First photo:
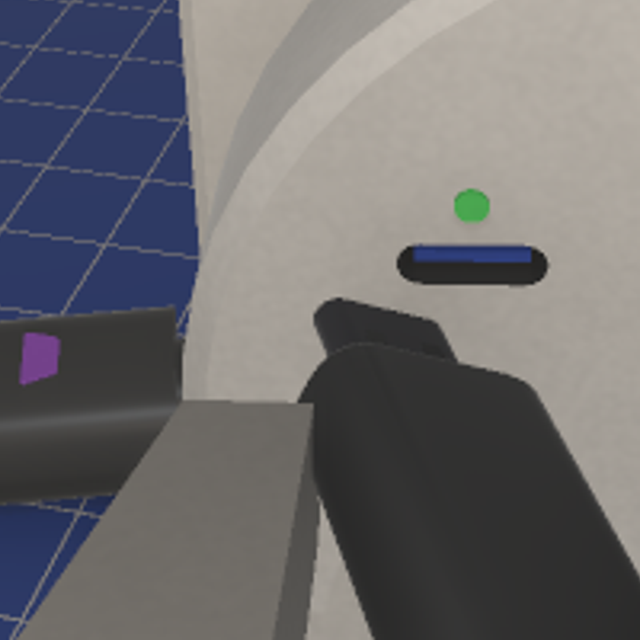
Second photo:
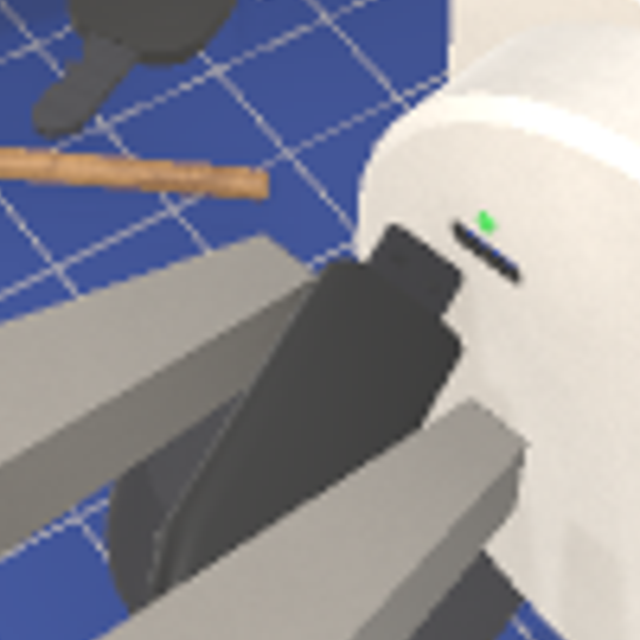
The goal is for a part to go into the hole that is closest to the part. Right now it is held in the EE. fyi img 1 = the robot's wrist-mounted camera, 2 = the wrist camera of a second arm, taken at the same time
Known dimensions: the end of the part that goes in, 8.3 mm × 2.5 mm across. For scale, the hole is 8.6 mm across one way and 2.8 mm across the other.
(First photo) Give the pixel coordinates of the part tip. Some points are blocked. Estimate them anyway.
(376, 323)

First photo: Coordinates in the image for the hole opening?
(472, 264)

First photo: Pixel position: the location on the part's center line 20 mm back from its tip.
(501, 589)

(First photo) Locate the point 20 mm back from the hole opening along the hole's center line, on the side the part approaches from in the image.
(470, 530)

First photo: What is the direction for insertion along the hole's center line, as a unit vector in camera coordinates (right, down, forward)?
[0.08, -0.43, 0.90]

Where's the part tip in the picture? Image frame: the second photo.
(426, 252)

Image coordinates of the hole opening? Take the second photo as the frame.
(486, 253)

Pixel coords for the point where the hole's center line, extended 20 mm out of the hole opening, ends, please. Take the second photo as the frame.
(320, 384)

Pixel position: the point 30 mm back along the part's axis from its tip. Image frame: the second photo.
(274, 509)

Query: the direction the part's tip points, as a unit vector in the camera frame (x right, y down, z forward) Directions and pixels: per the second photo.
[0.40, -0.76, 0.51]

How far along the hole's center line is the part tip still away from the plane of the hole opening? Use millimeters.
2 mm

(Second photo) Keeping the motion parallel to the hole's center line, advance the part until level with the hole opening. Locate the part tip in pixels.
(441, 240)

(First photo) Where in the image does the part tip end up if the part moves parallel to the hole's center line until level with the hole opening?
(378, 302)

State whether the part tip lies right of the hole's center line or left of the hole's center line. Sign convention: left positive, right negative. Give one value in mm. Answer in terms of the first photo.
5

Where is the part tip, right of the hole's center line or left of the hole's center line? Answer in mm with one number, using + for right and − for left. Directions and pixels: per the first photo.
-5

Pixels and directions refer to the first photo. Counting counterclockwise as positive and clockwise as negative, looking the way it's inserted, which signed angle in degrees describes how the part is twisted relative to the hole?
-29°

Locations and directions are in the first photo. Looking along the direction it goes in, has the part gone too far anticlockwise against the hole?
No

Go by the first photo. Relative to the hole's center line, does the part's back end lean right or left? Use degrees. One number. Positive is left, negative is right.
-20

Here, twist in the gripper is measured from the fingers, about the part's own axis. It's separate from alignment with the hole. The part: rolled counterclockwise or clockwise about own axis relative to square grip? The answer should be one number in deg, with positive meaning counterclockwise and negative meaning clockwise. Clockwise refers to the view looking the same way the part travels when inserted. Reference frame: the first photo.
-29

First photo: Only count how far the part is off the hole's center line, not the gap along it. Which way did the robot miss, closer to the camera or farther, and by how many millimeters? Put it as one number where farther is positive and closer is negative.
+3 mm

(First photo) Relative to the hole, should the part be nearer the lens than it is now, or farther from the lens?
Nearer
